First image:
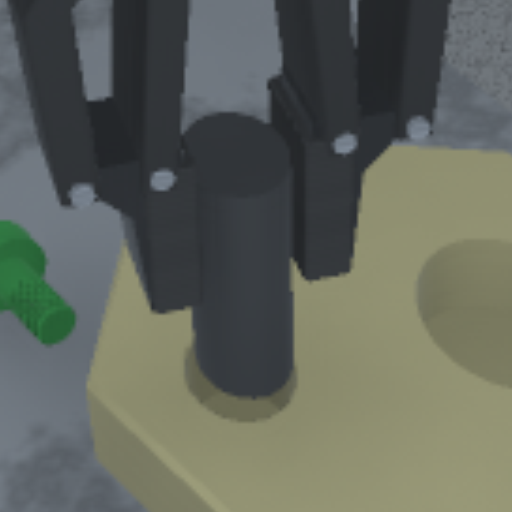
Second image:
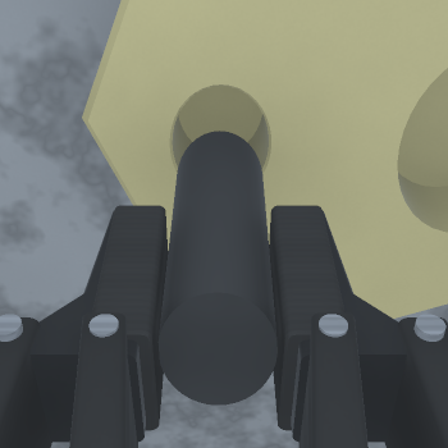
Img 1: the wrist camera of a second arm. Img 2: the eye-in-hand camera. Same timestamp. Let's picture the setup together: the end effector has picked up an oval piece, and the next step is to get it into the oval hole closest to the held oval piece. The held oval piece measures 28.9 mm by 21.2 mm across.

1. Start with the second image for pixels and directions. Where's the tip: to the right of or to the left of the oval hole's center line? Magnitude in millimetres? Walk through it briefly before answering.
Tip at (219, 183), oval hole at (220, 145)
Gap along the axis ≈ 9.9 mm
Pushed straight in, it lands at (219, 162)
Its miss has a component of 1.0 px to the left
Scale that way ≈ 3.92 px/mm
Offset = 1.0 / 3.92 = 0.3 mm
Final answer: Left, 0.3 mm

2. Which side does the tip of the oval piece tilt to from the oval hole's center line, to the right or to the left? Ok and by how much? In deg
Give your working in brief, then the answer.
Tip at (219, 183)
50 mm back along its center line: (218, 330)
If it were straight, that would be at (220, 331)
The difference has a component of 2.5 px to the left
At about 5.44 px/mm, that's 2.5 / 5.44 = 0.5 mm
Its rear end leans asin(0.5 / 50) = 1° that way, so its tip points to the right
Final answer: Right, 1°

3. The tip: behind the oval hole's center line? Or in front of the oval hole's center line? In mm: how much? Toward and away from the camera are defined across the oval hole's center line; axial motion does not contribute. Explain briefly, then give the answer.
The second image: tip at (219, 183), oval hole at (220, 145)
The first image: tip at (243, 353), oval hole at (239, 369)
Let g be the gap along the axis, d the offset away from the second image's camera, and s the offset to the right in the second image
s ≈ -0.3 mm
In the second image it looks 9.1 mm out along the axis: 0.5 g + 0.87 d = 9.1
In the first image it looks 3.6 mm out along the axis: 0.71 g - 0.68 d + 0.19 s = 3.6
Solving: g = 9.8 mm, d = 4.8 mm
Final answer: Behind, 4.8 mm

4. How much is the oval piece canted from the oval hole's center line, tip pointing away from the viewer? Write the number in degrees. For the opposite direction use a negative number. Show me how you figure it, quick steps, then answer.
Tip at (219, 183)
50 mm back along its center line: (218, 330)
If it were straight, that would be at (220, 331)
The difference has a component of 0.3 px toward the viewer
At about 3.86 px/mm, that's 0.3 / 3.86 = 0.1 mm
Its rear end leans asin(0.1 / 50) = 0° that way
Final answer: 0
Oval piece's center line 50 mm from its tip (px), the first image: (235, 174)
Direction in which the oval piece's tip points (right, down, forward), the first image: [0.02, 0.68, 0.73]
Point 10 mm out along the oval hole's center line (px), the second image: (220, 166)
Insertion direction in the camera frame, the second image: [0.00, -0.59, 0.81]
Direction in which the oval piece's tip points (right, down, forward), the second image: [0.01, -0.59, 0.81]
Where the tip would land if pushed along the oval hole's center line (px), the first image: (244, 384)
